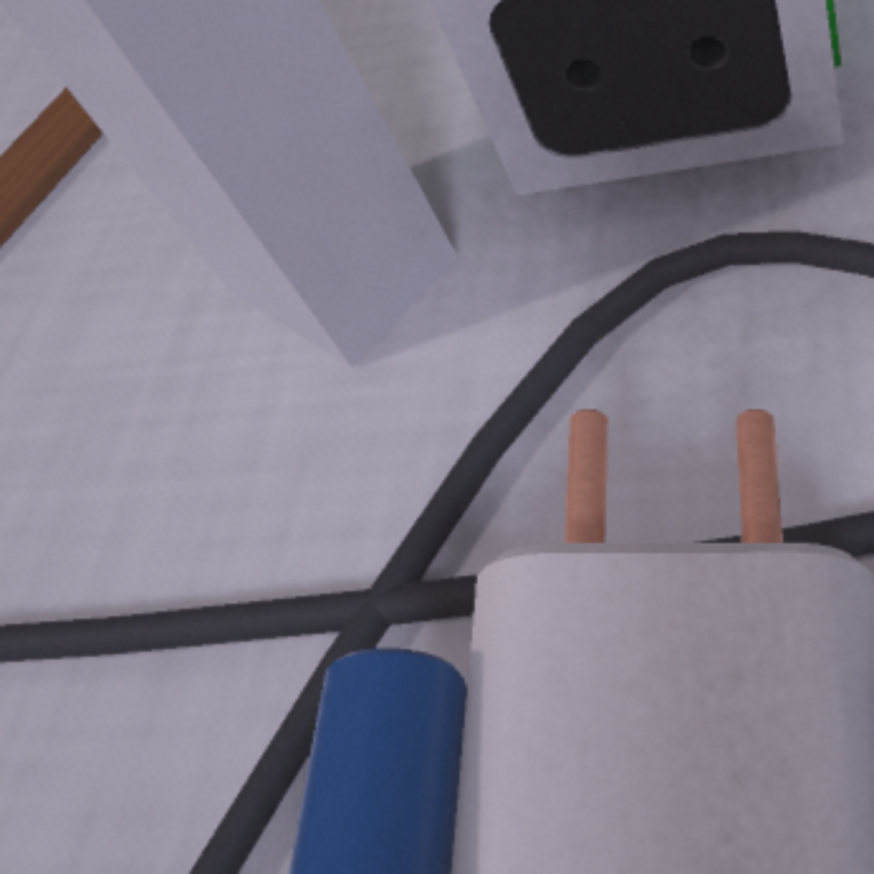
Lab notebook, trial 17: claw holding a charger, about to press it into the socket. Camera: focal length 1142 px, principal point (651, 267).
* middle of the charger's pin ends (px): (672, 415)
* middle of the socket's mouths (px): (645, 64)
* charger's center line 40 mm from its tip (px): (676, 794)
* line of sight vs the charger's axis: 63°
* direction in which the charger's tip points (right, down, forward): [0.00, -0.82, 0.57]
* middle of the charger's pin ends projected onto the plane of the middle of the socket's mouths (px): (667, 65)

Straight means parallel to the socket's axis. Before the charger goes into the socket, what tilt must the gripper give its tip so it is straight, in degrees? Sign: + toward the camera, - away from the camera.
-5°

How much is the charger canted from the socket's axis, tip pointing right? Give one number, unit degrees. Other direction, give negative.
0

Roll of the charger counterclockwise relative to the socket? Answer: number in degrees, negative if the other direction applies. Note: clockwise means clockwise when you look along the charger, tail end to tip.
-13

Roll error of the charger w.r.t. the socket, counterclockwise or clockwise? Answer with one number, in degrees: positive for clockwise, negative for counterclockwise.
13
